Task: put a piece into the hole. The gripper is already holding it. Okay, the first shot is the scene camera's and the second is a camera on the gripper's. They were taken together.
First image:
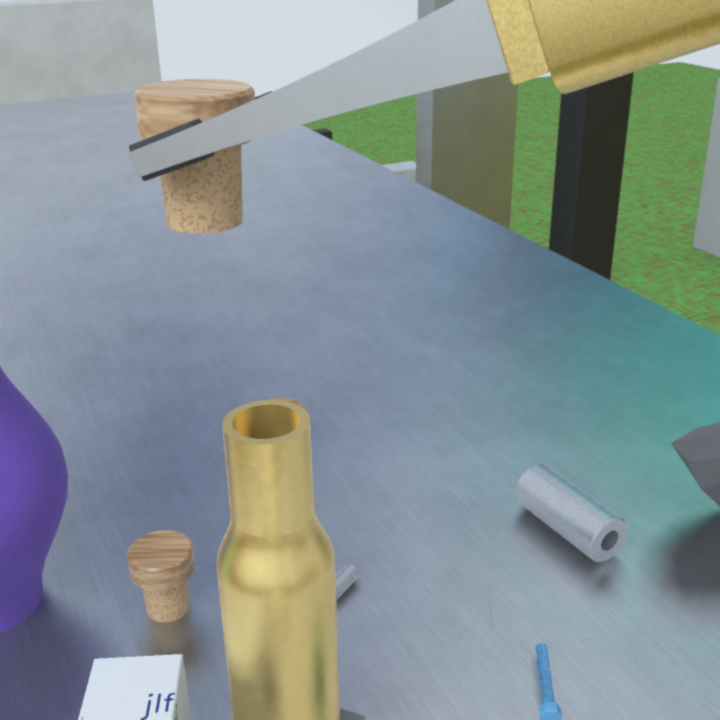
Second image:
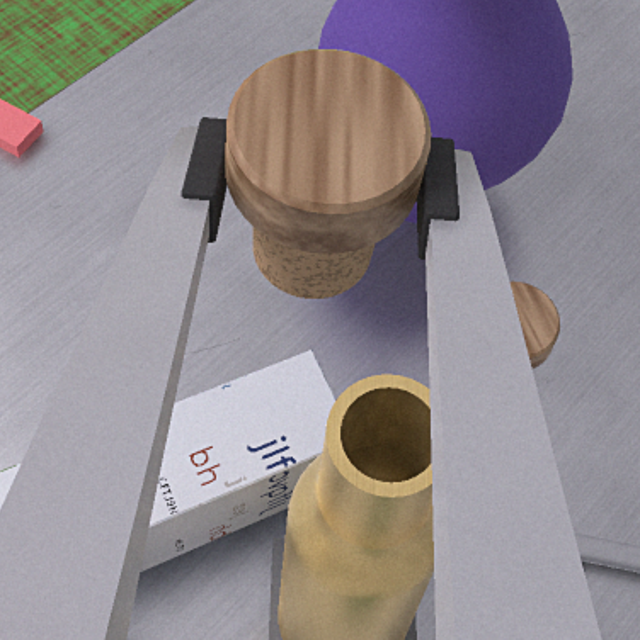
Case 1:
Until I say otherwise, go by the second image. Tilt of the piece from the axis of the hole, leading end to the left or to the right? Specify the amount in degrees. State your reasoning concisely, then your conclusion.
Leading end at (312, 246)
30 mm back along its center line: (327, 141)
If it were straight, that would be at (322, 140)
The difference has a component of 5.2 px to the right
At about 6.86 px/mm, that's 5.2 / 6.86 = 0.8 mm
Its rear end leans asin(0.8 / 30) = 2° that way, so its leading end points to the left
=> left, 2 degrees

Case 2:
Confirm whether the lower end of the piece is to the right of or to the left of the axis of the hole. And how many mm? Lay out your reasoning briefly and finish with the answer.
Leading end at (312, 246), hole at (390, 433)
Gap along the axis ≈ 71.0 mm
Pushed straight in, it lands at (296, 417)
Its miss has a component of 95.3 px to the left
Scale that way ≈ 4.69 px/mm
Offset = 95.3 / 4.69 = 20.3 mm
=> left, 20.3 mm
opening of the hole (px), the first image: (266, 421)
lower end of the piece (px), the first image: (204, 222)
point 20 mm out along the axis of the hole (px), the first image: (262, 364)
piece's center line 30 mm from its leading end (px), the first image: (196, 105)
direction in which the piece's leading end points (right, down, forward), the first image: [0.00, 0.90, 0.43]
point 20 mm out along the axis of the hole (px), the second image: (400, 394)
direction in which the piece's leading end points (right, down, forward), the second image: [-0.13, 0.59, 0.80]
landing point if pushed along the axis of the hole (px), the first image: (226, 451)

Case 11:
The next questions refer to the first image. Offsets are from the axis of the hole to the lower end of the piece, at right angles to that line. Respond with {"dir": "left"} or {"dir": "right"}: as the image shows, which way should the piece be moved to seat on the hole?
{"dir": "right"}

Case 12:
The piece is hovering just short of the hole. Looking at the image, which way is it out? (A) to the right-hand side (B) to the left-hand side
B

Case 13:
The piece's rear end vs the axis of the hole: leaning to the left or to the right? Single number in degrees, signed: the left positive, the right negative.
-1
